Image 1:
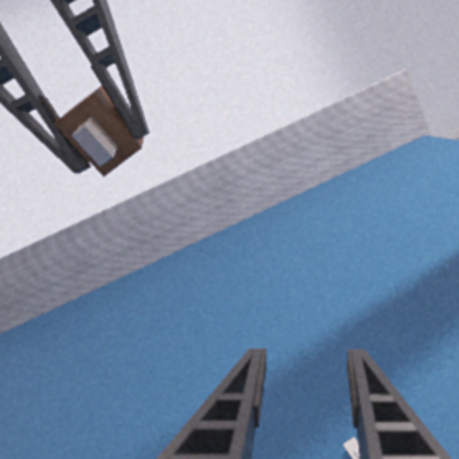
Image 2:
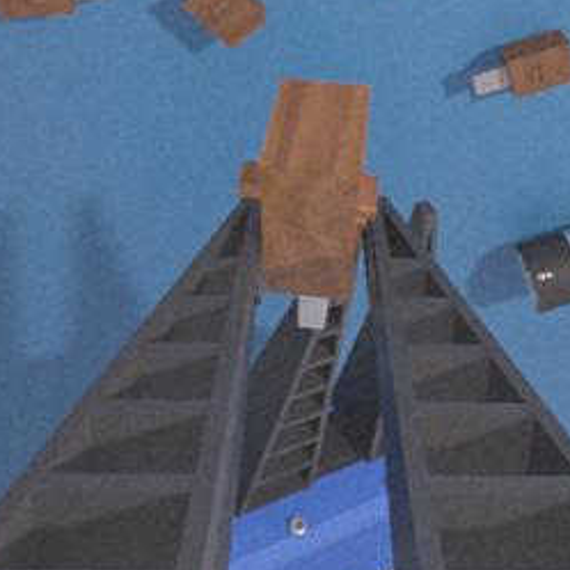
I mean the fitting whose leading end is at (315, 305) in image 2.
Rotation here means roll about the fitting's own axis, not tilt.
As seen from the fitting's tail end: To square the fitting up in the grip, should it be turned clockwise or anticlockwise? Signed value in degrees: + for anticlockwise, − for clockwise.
7
